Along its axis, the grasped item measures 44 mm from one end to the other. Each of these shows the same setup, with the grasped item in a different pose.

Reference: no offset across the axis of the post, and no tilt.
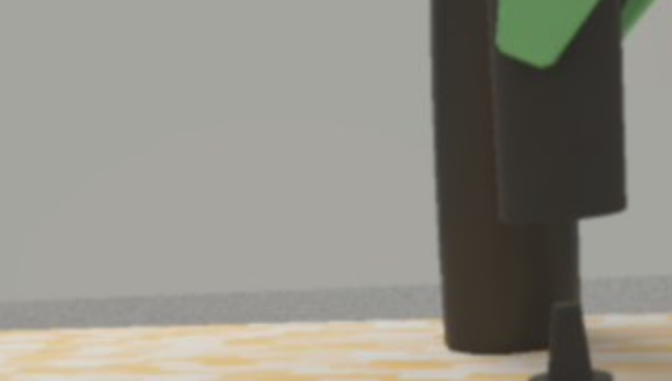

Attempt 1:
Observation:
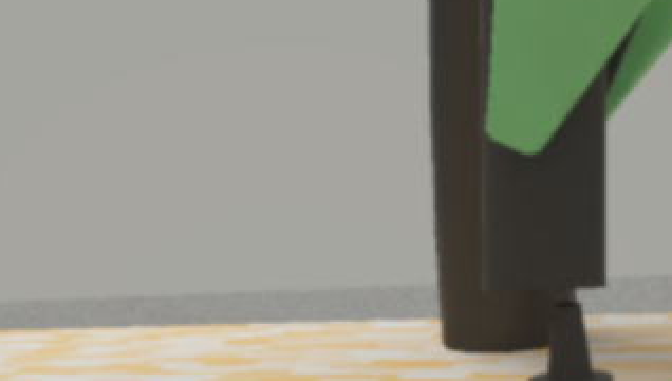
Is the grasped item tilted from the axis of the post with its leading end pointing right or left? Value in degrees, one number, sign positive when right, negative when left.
-2

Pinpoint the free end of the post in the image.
(566,304)

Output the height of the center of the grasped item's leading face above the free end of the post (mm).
2 mm

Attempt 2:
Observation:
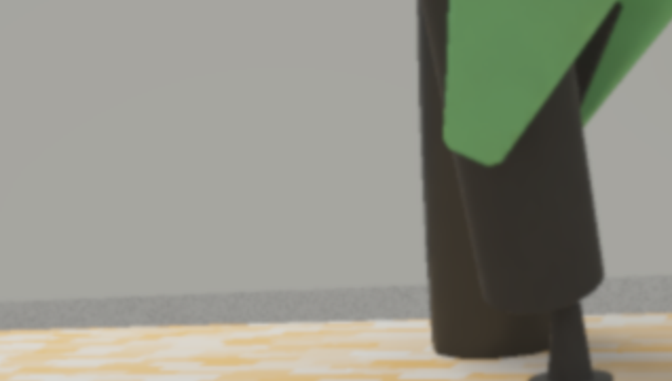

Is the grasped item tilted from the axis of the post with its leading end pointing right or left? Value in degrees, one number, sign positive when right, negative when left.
+6

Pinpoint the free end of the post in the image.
(566,304)

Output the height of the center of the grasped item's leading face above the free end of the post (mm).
3 mm

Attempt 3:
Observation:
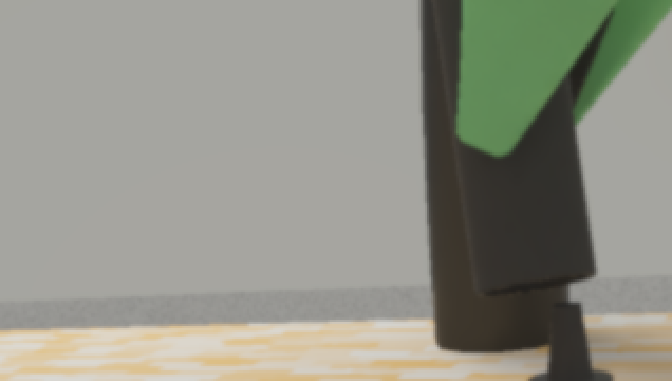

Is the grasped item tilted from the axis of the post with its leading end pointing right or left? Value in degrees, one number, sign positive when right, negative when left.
+5

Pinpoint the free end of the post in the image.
(566,304)

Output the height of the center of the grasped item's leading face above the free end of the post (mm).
3 mm
